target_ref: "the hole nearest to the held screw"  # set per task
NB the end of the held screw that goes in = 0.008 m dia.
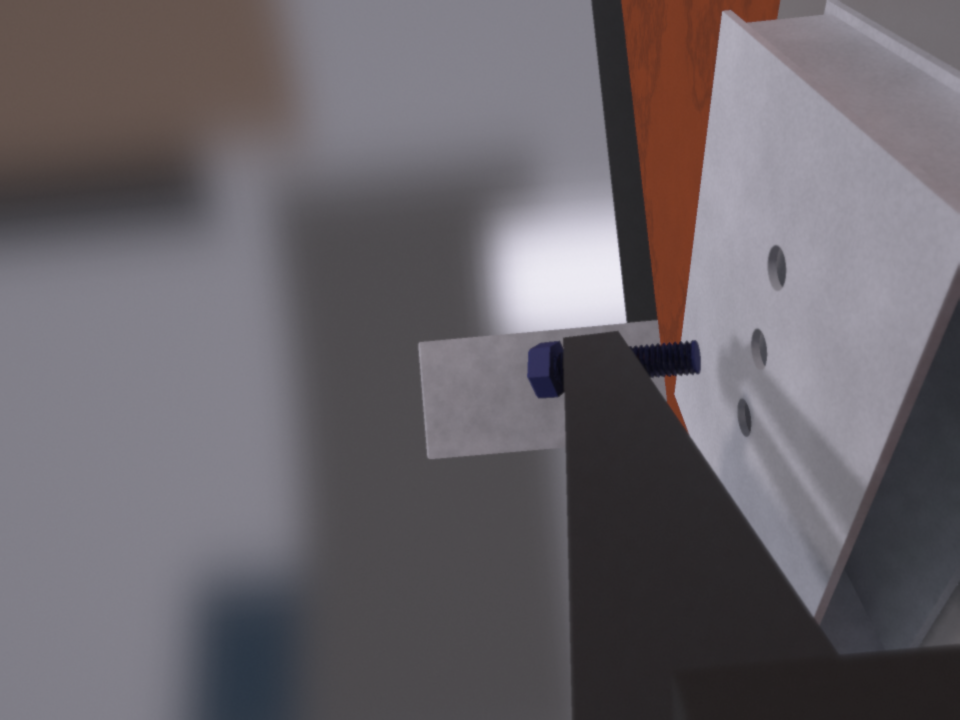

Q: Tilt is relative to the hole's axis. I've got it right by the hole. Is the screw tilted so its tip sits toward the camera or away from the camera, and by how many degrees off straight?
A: Tip toward the camera, 26°

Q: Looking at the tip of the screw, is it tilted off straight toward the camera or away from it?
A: Toward

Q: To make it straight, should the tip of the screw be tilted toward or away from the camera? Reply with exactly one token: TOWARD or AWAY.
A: AWAY

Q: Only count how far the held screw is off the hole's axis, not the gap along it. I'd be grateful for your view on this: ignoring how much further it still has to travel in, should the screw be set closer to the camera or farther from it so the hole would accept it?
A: closer
